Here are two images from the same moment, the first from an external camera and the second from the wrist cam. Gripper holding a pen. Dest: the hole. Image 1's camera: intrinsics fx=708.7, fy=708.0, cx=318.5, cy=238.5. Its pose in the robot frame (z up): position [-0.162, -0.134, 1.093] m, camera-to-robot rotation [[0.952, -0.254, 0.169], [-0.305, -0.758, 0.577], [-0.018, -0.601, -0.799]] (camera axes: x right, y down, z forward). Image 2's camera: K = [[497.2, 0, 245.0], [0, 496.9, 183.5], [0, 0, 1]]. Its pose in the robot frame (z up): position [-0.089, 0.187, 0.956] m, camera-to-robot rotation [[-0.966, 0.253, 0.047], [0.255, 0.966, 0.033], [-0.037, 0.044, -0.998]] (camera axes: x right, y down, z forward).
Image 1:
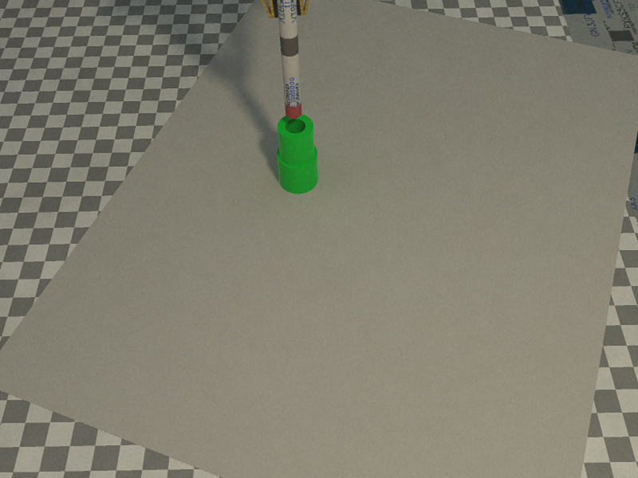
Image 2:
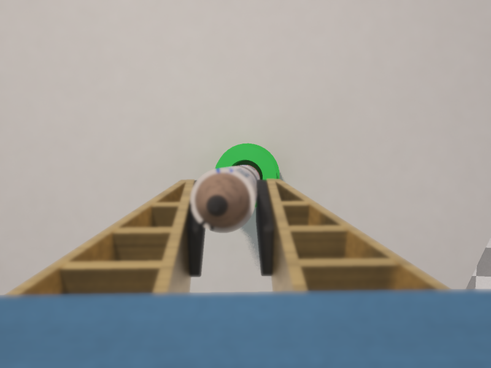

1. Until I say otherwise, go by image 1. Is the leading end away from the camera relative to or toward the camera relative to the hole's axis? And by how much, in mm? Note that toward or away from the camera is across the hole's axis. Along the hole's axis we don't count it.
Away, 0.3 mm
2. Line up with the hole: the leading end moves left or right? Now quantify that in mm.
Right, 0.6 mm
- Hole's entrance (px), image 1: (295, 126)
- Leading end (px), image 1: (293, 114)
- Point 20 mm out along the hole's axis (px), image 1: (293, 102)
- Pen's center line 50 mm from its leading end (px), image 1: (289, 50)
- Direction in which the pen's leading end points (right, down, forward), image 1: [0.02, 0.60, 0.80]
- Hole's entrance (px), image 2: (244, 177)
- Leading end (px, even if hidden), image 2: (245, 179)
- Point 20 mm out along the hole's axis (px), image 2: (242, 179)
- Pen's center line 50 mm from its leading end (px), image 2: (238, 186)
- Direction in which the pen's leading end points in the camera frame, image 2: [0.04, -0.04, 1.00]
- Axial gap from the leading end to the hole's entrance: 10.1 mm
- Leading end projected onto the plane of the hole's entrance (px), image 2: (246, 178)
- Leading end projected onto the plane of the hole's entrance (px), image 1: (294, 125)
